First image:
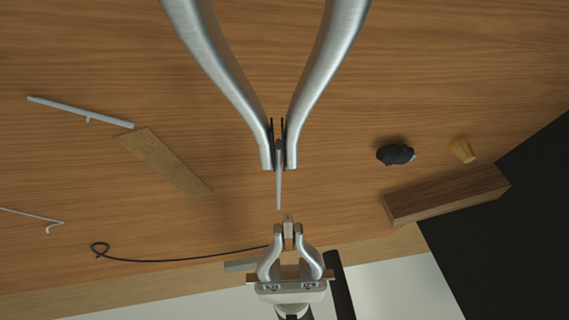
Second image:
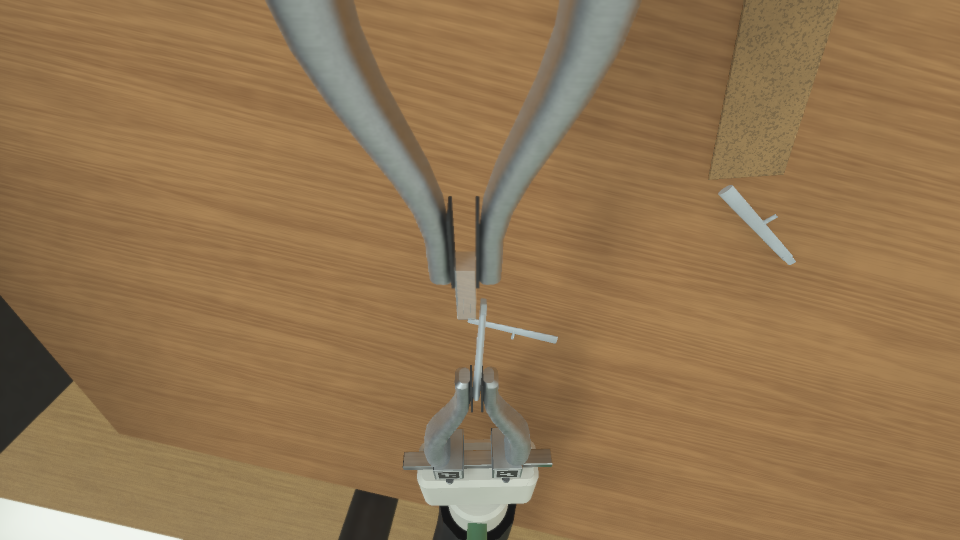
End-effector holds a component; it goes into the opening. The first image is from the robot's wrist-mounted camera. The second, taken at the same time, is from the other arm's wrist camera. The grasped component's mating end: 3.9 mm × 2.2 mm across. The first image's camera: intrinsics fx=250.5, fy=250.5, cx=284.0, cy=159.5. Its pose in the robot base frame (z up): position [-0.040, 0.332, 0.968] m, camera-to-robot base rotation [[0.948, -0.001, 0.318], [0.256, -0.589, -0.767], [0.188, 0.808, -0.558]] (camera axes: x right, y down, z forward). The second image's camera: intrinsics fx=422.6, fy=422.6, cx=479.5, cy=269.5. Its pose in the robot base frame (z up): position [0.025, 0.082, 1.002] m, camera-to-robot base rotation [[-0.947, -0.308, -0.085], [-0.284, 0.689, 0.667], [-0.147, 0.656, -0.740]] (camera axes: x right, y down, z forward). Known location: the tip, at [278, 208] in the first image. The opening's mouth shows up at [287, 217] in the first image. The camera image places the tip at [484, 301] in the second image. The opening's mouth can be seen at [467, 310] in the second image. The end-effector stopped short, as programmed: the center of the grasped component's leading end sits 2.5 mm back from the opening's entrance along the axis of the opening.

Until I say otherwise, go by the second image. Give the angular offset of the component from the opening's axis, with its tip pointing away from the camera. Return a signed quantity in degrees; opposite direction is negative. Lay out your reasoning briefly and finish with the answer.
Tip at [484, 301]
50 mm back along its center line: [477, 377]
If it were straight, that would be at [483, 371]
The difference has a component of 6.4 px towards the camera
At about 2.13 px/mm, that's 6.4 / 2.13 = 3.0 mm
Its back end leans asin(3.0 / 50) = 3° that way, so its tip points away from the camera
Answer: 3
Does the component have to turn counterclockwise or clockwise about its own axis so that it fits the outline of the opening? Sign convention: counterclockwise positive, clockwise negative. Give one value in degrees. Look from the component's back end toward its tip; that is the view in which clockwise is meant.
1
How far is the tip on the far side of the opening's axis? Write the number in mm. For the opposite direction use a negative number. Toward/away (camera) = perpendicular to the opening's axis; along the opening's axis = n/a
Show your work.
The second image: tip at [484, 301], opening at [467, 310]
The first image: tip at [278, 208], opening at [287, 217]
Let g be the gap along the axis, d the offset away from the second image's camera, and s the offset to the right in the second image
s ≈ 5.7 mm
In the second image it looks -2.7 mm out along the axis: 0.59 g - 0.81 d + 0.03 s = -2.7
In the first image it looks 6.0 mm out along the axis: 0.48 g + 0.88 d + 0.01 s = 6.0
Solving: g = 2.5 mm, d = 5.4 mm
Answer: 5.4
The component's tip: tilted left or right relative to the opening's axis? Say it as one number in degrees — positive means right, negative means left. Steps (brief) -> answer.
Tip at [484, 301]
50 mm back along its center line: [477, 377]
If it were straight, that would be at [483, 371]
The difference has a component of 5.8 px left
At about 2.33 px/mm, that's 5.8 / 2.33 = 2.5 mm
Its back end leans asin(2.5 / 50) = 3° that way, so its tip points right
Answer: 3
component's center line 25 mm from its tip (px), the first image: [278, 188]
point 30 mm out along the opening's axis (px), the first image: [286, 190]
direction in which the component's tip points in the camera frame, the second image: [0.05, -0.70, -0.71]
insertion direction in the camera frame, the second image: [0.00, -0.66, -0.75]
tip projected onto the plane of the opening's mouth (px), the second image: [484, 297]
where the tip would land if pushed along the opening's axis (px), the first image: [278, 210]
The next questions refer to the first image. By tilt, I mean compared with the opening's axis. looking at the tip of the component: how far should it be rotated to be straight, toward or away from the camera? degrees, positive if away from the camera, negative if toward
-4°
